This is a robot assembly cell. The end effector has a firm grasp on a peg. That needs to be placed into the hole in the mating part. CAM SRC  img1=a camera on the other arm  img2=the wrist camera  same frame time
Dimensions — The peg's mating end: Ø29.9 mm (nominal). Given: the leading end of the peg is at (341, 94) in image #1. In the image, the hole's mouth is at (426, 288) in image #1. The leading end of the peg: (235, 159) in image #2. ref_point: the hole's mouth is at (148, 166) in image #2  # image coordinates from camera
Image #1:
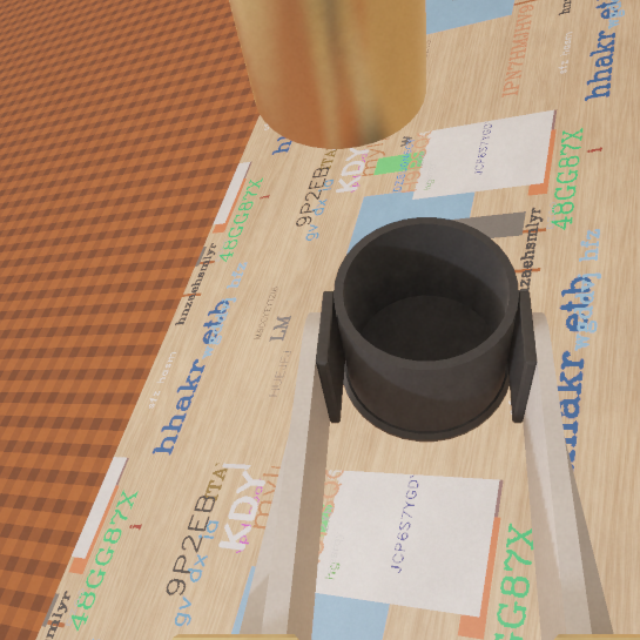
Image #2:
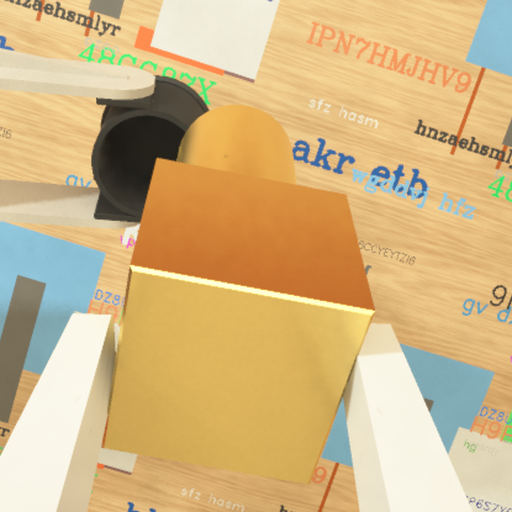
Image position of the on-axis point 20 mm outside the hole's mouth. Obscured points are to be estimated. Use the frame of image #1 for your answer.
(425, 218)
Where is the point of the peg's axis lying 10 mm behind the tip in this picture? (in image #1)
(335, 46)
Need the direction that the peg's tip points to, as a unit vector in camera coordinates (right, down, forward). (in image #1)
[0.00, 0.55, 0.84]
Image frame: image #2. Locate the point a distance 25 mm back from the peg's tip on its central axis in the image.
(233, 199)
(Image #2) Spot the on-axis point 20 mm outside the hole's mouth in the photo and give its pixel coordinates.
(140, 194)
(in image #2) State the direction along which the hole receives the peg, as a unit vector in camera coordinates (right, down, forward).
[0.07, -0.56, 0.82]
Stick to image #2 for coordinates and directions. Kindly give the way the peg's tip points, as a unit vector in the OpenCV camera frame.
[0.07, -0.56, 0.82]
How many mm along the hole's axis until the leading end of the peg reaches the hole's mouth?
24.4 mm
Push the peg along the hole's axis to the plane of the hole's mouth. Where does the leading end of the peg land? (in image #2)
(236, 126)
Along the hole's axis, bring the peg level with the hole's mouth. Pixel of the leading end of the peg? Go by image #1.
(354, 189)
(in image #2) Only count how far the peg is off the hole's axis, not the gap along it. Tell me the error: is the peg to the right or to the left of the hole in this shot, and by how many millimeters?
To the right, 23.6 millimeters
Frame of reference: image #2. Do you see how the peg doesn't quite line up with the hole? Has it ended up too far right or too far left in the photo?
It's ended up too far right.
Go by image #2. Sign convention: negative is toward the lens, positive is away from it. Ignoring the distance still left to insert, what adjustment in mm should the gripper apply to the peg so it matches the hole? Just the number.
16.3
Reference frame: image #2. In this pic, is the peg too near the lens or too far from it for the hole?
Too near
